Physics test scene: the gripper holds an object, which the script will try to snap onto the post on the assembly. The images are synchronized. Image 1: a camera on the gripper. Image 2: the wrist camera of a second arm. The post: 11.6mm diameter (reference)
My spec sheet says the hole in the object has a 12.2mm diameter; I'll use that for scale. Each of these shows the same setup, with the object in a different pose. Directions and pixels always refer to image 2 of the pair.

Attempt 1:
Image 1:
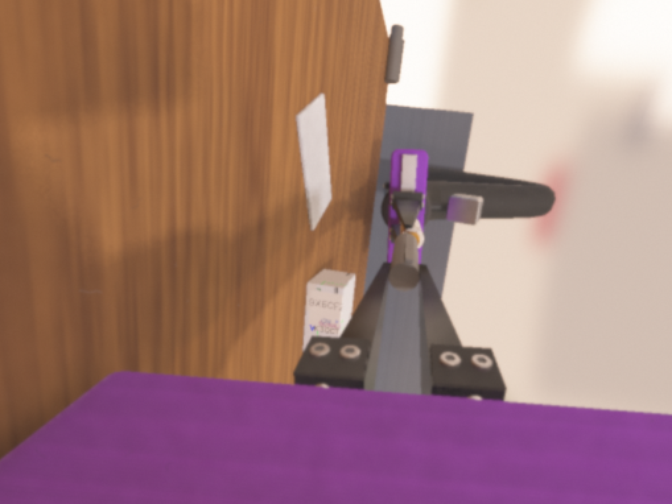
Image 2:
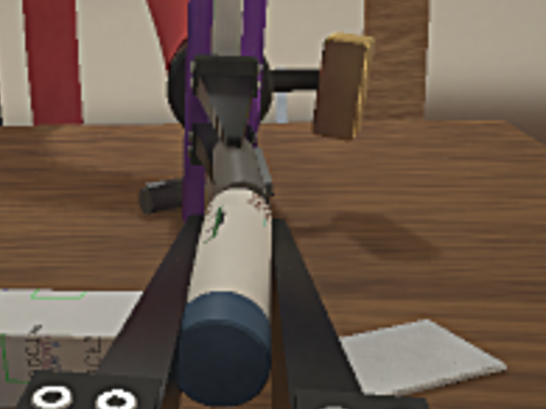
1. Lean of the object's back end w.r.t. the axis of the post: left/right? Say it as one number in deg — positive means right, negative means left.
-5
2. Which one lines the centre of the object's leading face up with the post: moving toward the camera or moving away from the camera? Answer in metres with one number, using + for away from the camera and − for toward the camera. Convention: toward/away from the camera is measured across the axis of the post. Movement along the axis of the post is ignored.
-0.0047

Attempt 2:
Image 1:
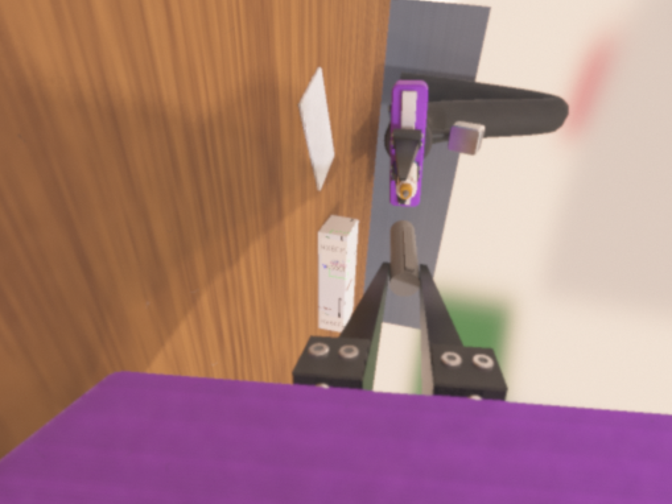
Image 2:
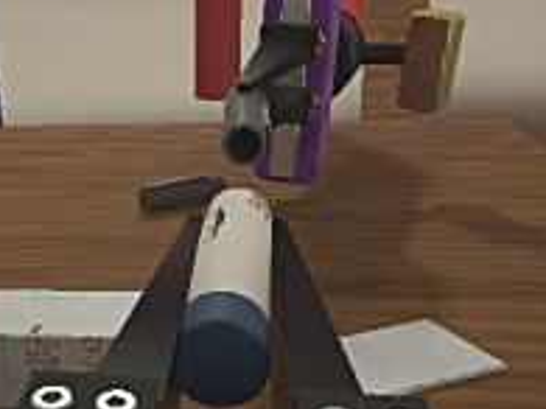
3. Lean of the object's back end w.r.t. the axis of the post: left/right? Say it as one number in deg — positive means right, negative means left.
-3

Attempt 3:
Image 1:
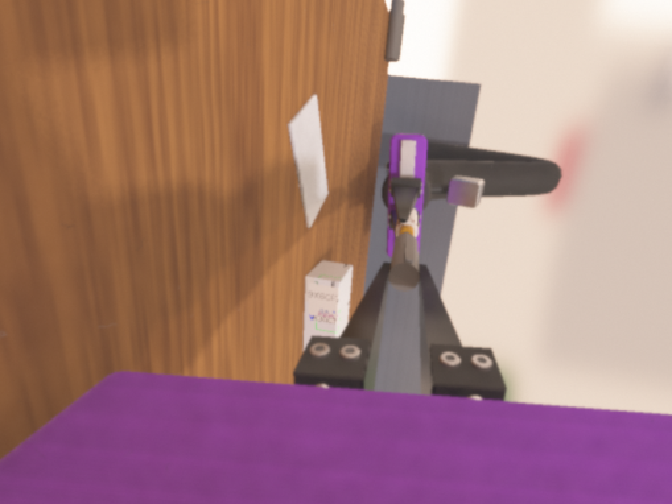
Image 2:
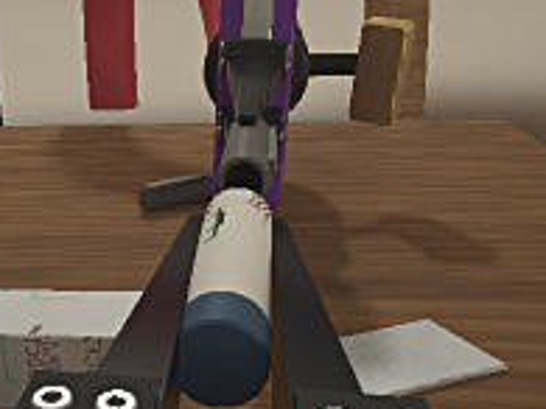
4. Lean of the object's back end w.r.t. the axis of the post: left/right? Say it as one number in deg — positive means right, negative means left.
0
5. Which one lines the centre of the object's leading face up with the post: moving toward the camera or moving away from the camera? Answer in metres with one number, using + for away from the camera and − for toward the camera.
0.0000

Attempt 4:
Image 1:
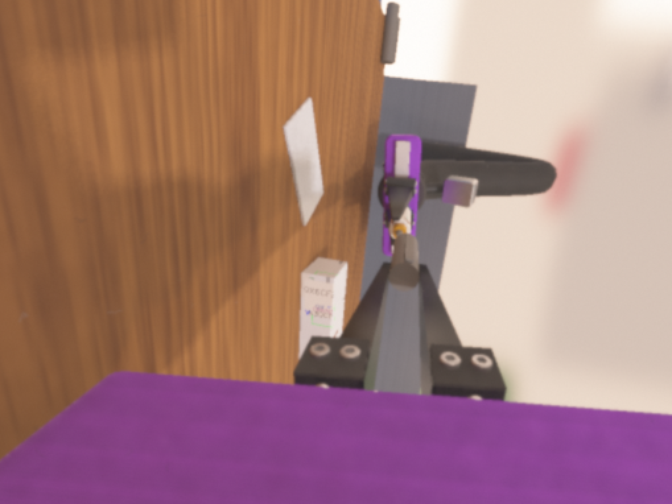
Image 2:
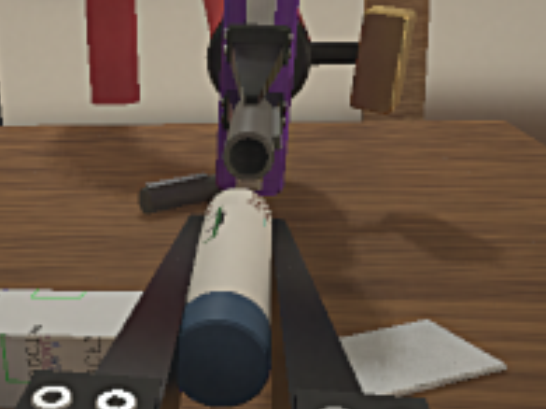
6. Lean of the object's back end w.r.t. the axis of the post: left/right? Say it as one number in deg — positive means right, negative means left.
0
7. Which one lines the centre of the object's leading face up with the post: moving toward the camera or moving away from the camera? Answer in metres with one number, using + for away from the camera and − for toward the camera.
0.0057
